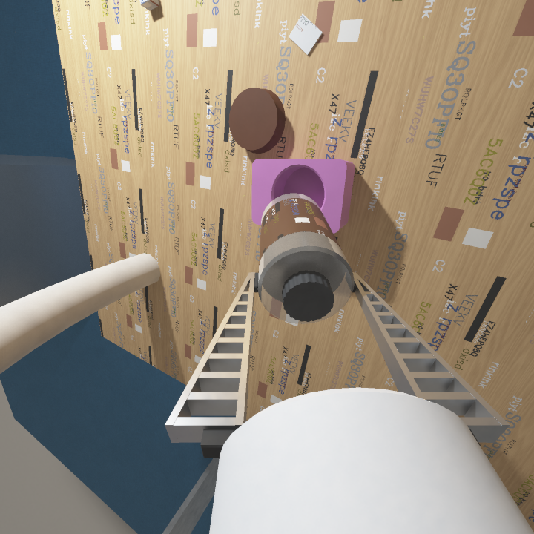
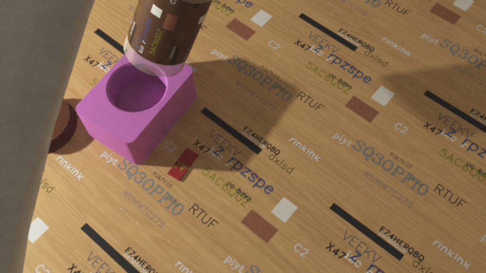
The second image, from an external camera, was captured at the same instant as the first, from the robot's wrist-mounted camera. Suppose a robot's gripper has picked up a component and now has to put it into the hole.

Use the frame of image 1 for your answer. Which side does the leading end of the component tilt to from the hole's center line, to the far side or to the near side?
Far side
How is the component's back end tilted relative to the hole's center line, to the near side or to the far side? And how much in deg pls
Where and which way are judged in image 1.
Near side, 21°
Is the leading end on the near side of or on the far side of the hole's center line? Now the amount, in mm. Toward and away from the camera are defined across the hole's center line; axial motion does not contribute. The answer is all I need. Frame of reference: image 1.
Near side, 6.2 mm
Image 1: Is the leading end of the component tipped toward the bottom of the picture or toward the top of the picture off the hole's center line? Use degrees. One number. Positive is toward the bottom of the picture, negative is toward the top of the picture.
-20
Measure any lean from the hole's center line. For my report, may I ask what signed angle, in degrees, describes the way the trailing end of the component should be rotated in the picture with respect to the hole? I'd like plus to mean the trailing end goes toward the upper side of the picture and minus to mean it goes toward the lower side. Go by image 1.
+20°
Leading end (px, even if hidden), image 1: [291, 223]
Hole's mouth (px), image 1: [297, 195]
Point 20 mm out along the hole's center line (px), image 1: [290, 196]
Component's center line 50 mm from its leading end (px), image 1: [296, 246]
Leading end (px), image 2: [153, 56]
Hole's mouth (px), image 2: [136, 86]
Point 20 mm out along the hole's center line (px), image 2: [133, 75]
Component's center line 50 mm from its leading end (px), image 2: [169, 16]
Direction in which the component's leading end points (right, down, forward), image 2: [-0.39, 0.65, 0.66]
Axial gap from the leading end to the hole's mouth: 52.4 mm
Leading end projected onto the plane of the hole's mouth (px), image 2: [162, 85]
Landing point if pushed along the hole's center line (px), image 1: [308, 216]
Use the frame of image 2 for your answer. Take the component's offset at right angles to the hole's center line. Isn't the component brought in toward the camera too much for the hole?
Yes
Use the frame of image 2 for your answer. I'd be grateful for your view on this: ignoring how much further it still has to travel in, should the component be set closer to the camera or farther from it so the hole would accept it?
farther
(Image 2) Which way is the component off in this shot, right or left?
It's off to the right.
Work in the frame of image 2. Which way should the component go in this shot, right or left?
It should go left.
